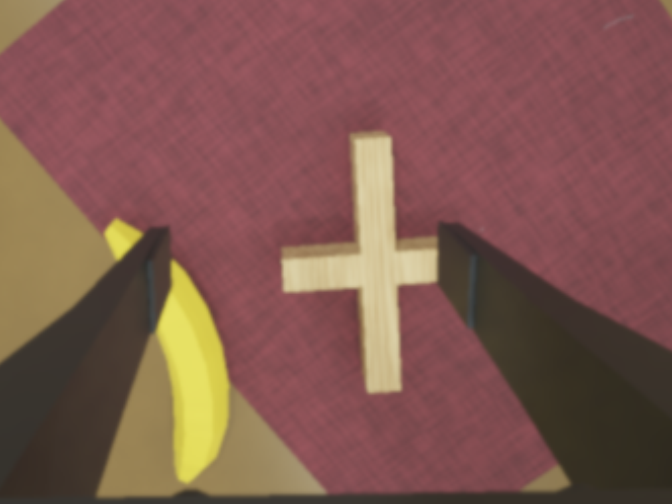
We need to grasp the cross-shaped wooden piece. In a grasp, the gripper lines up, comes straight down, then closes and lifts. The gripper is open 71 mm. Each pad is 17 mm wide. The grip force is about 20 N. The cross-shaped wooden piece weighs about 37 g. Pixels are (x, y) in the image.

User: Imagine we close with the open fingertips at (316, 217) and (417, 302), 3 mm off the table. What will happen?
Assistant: It's held firmly, and lifts cleanly.
